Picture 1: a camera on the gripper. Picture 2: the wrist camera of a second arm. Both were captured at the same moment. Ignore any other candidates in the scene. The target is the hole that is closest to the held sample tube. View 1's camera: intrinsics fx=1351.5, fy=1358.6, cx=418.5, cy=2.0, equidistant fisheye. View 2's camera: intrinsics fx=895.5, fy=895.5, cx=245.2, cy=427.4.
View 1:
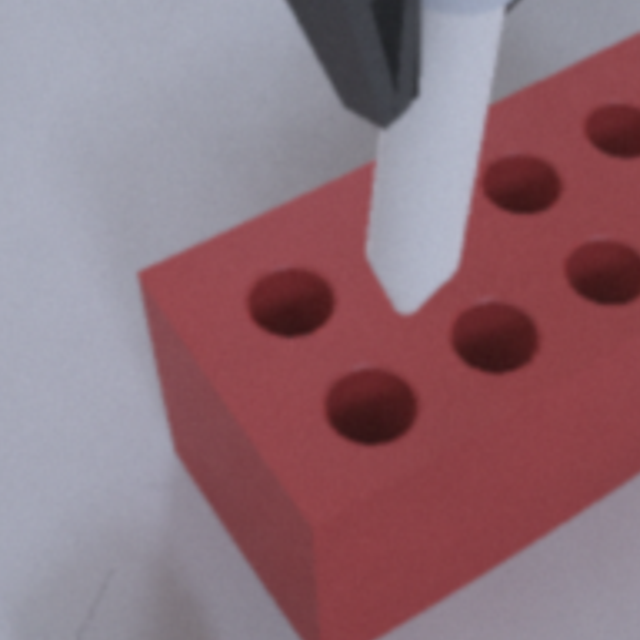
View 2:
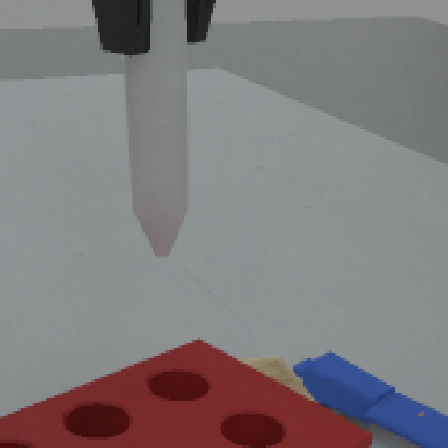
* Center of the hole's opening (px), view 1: (371, 404)
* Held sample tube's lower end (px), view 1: (405, 305)
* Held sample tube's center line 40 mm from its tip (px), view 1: (439, 75)
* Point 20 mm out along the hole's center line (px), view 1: (372, 326)
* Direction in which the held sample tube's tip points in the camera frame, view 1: [-0.10, 0.78, 0.61]
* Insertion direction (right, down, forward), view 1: [-0.03, 0.76, 0.65]
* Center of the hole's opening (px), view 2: (179, 383)
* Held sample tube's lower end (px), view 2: (162, 254)
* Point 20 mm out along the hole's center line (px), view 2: (183, 303)
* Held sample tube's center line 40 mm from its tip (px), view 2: (155, 54)
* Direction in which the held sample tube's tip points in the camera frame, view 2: [-0.02, 0.80, 0.60]
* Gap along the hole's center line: 0.030 m
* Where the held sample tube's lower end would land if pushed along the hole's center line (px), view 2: (158, 376)
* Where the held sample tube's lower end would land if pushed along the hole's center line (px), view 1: (400, 423)

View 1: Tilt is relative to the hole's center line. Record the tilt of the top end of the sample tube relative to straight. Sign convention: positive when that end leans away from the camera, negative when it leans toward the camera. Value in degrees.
2.8°

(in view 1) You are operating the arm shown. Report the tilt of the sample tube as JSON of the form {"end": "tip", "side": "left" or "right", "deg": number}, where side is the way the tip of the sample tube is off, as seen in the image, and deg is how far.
{"end": "tip", "side": "left", "deg": 3.9}

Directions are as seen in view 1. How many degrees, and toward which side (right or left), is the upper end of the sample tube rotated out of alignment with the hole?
3.9° to the right

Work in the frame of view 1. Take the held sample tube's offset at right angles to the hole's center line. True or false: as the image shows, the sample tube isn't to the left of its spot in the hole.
True

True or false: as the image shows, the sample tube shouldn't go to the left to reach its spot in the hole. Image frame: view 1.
False

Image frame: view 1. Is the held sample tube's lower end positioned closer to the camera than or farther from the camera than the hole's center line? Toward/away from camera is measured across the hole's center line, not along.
Closer
